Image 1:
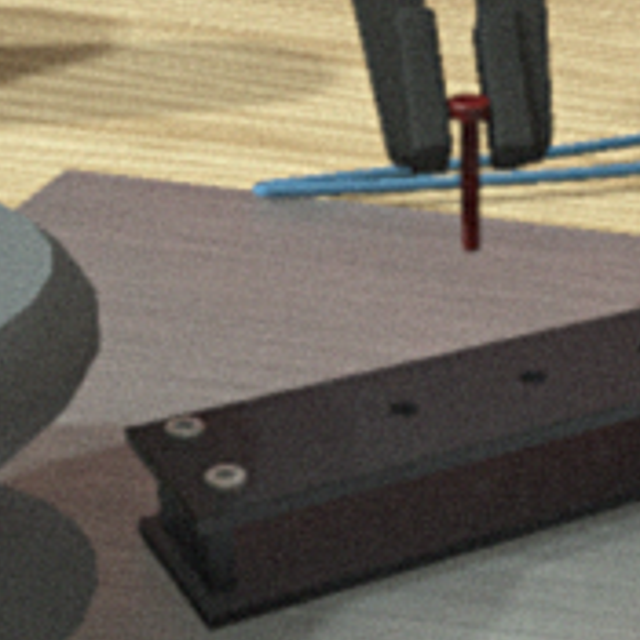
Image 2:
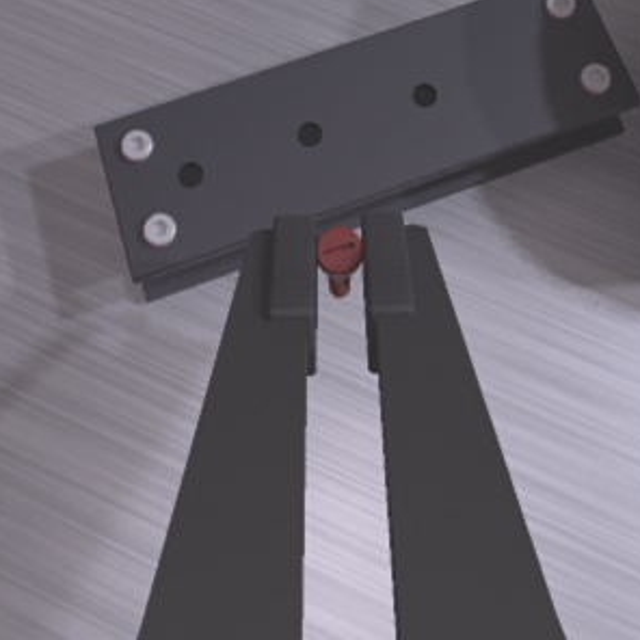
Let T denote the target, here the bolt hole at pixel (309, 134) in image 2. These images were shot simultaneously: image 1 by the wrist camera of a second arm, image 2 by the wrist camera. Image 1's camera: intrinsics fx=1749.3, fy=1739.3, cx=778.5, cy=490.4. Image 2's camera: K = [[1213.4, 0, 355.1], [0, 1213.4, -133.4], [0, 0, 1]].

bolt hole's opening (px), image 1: (533, 377)
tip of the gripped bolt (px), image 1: (471, 248)
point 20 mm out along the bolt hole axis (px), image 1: (533, 236)
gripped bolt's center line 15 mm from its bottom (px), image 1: (469, 146)
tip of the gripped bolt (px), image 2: (339, 287)
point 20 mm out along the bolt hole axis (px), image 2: (306, 87)
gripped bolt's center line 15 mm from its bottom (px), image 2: (339, 261)
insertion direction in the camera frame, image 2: [-0.01, 0.50, 0.86]
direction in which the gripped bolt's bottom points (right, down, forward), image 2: [-0.01, 0.50, 0.86]
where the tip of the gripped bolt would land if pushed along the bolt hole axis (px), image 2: (339, 299)
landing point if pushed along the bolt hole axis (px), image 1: (471, 301)
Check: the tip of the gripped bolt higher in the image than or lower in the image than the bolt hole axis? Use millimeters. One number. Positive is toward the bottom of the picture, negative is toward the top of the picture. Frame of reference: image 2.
23.5
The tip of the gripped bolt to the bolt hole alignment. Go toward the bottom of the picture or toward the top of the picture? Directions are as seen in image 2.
up
